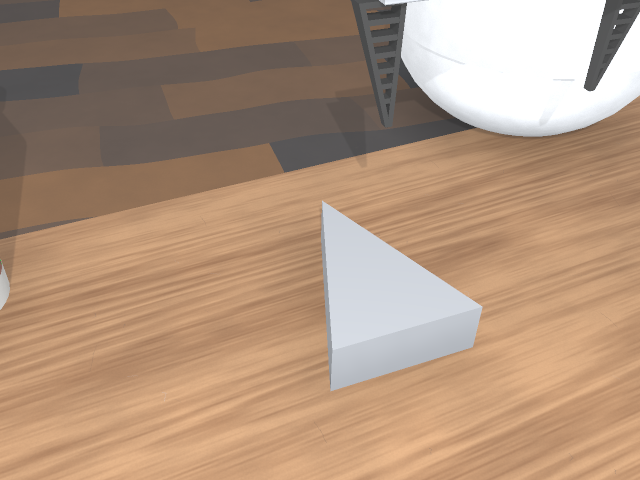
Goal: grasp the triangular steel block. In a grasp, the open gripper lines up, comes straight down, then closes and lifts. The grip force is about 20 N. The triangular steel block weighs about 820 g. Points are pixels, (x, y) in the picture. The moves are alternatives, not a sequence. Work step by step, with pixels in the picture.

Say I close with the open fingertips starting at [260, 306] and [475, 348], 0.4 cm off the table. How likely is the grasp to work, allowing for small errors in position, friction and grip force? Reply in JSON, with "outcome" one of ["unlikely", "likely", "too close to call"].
Way in: clear.
The fingers overlap it by 2.3 cm from their tips.
They meet a corner or a slope.
That's too steep for friction to hold.
Answer: {"outcome": "unlikely"}

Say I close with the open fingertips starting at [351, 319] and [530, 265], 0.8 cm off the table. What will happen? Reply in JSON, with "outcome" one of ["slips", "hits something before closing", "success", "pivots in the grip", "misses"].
Way in: a finger hits the triangular steel block at [355, 294].
Answer: {"outcome": "hits something before closing"}

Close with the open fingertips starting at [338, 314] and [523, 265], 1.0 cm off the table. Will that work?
Way in: a finger hits the triangular steel block at [341, 292].
Answer: No
